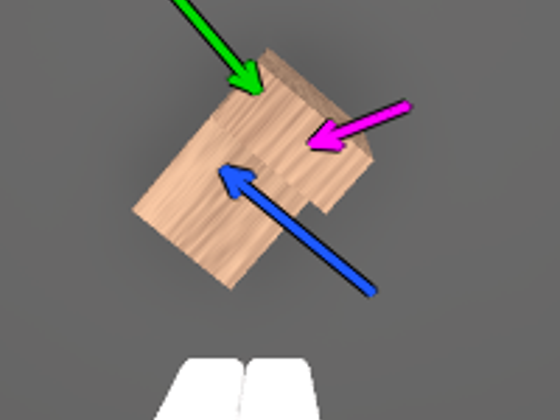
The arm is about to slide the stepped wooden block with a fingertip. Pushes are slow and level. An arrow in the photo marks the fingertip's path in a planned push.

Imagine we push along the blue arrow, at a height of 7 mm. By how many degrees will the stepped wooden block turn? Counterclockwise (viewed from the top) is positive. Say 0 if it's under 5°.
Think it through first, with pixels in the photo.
The push goes from (370, 291) to (225, 171).
In the photo, it goes mostly left.
The center of mass is at (266, 152). Projected to the push's height, it's at (268, 145).
The push's line passes below the center of mass.
Pushing left, below the center of mass, turns it clockwise.
Answer: -45
